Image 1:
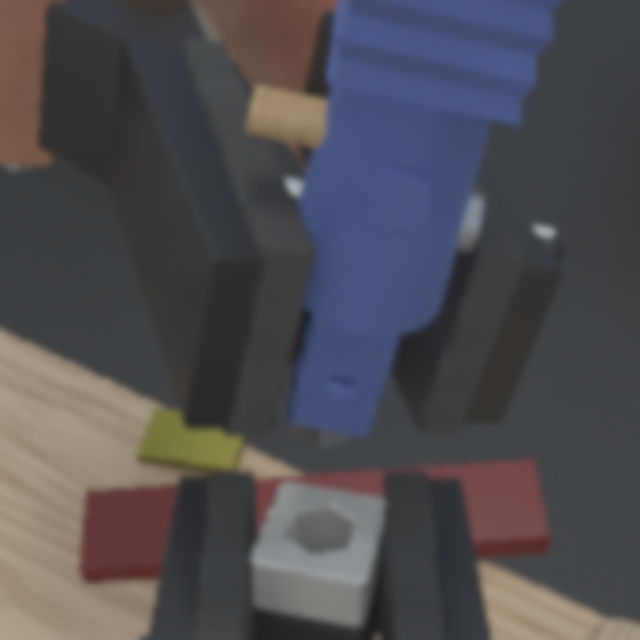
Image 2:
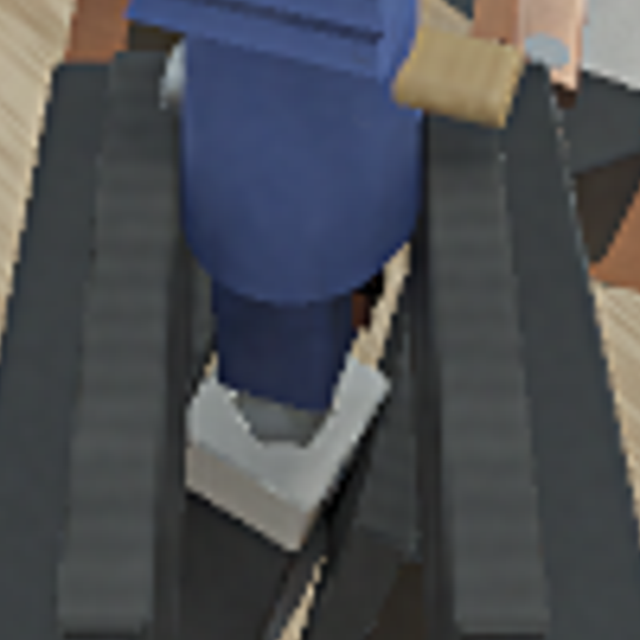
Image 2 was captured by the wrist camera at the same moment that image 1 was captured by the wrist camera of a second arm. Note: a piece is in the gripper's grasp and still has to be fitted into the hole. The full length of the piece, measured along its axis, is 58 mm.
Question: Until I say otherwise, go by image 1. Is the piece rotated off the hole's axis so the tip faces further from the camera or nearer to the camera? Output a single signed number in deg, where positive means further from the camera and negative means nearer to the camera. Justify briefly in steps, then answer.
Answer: If it were straight, the piece would be seen about 52° from end-on
It's seen about 50° from end-on
Its tail end leans 52 - 50 = 2° nearer to the camera, so its tip points further from the camera
So: 2

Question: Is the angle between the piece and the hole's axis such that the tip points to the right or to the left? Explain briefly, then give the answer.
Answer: Tip at (319, 427)
30 mm back along its center line: (388, 181)
If it were straight, that would be at (326, 167)
The difference has a component of 62.7 px to the right
At about 11.02 px/mm, that's 62.7 / 11.02 = 5.7 mm
Its tail end leans asin(5.7 / 30) = 11° that way, so its tip points to the left
So: Left

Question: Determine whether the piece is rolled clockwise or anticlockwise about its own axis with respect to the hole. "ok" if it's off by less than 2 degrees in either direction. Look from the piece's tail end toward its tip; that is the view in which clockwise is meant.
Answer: Anticlockwise

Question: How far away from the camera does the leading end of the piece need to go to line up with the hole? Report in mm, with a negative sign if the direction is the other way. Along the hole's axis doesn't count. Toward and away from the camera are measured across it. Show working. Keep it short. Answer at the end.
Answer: Image 1: tip at (319, 427), hole at (321, 527)
Image 2: tip at (302, 369), hole at (284, 402)
Let g be the gap along the axis, d the offset away from image 1's camera, and s the offset to the right in image 1
s ≈ -0.6 mm
In image 1 it looks 10.7 mm out along the axis: 0.73 g + 0.68 d = 10.7
In image 2 it looks 2.7 mm out along the axis: 0.51 g - 0.86 d + 0.02 s = 2.7
Solving: g = 11.3 mm, d = 3.6 mm
So: -3.6
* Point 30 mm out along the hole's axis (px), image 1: (328, 293)
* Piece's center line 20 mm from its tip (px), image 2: (301, 188)
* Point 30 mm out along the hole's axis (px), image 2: (355, 181)
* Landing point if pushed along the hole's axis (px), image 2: (277, 443)
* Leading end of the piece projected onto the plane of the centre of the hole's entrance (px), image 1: (317, 505)

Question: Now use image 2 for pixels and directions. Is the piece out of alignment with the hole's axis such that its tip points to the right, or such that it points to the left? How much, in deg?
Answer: 11 degrees right

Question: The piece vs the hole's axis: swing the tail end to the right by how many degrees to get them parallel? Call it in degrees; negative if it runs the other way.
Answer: 11
